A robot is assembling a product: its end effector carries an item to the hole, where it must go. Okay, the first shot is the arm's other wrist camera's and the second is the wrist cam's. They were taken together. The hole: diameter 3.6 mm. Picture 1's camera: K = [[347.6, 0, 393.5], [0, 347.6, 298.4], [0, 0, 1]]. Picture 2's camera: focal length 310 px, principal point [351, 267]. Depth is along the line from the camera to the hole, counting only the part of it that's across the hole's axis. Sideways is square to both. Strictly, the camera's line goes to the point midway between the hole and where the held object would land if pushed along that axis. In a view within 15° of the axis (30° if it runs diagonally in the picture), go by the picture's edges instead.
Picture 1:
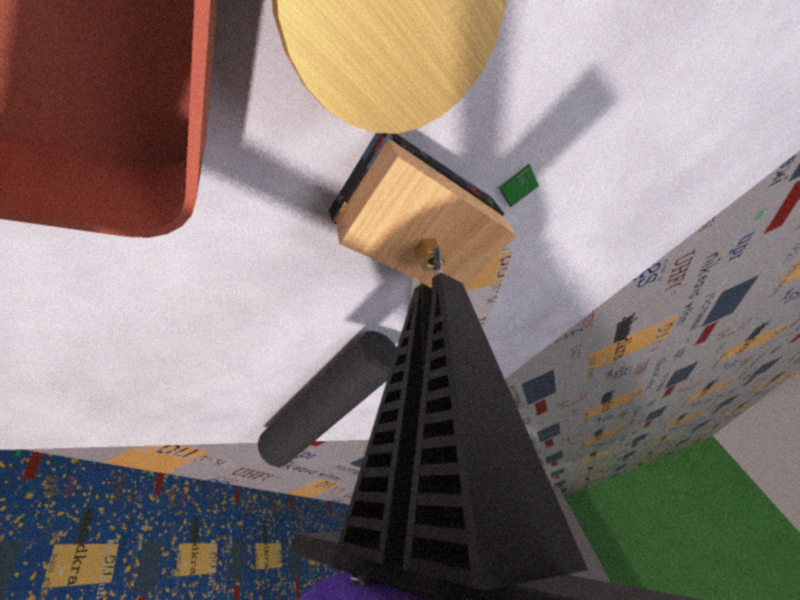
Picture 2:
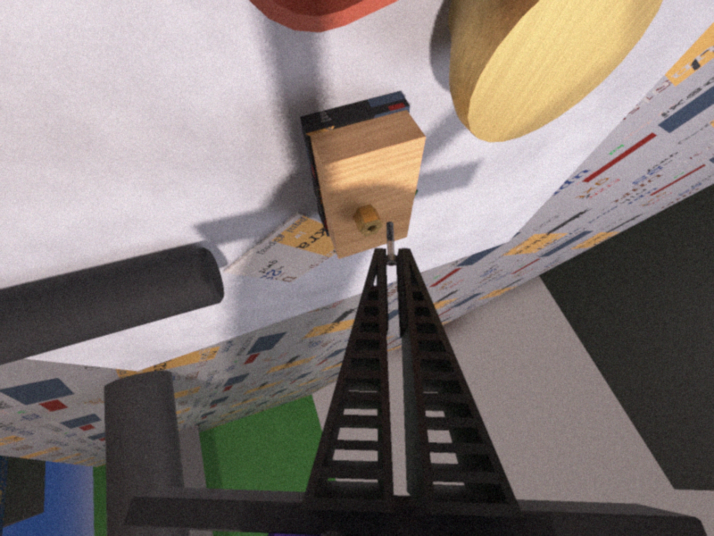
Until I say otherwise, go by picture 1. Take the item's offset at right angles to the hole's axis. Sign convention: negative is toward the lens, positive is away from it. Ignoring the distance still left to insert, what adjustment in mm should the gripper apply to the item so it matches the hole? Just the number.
7.3
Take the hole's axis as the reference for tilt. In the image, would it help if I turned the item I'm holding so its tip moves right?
No
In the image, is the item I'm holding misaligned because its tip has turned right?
Yes
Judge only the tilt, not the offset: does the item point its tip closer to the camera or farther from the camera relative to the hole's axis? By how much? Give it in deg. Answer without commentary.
Closer, 11.0°
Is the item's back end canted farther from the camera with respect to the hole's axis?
Yes
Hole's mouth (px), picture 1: [432, 262]
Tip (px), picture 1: [436, 249]
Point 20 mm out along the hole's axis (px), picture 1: [448, 297]
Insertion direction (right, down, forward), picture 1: [-0.19, -0.68, 0.71]
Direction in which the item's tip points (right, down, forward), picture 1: [0.03, -0.87, 0.49]
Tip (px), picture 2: [389, 223]
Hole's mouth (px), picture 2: [371, 228]
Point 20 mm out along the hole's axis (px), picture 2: [390, 267]
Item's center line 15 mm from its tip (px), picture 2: [391, 254]
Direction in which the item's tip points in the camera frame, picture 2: [0.03, -0.87, 0.49]
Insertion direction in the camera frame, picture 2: [-0.33, -0.81, 0.48]
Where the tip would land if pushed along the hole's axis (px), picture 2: [386, 217]
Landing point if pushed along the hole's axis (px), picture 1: [434, 244]
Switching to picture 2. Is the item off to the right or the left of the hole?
It's off to the right.
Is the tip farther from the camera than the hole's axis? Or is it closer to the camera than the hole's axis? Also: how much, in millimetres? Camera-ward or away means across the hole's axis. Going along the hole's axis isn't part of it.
Closer, 2.4 mm
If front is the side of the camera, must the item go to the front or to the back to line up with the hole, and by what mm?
To the back, 2.4 mm.
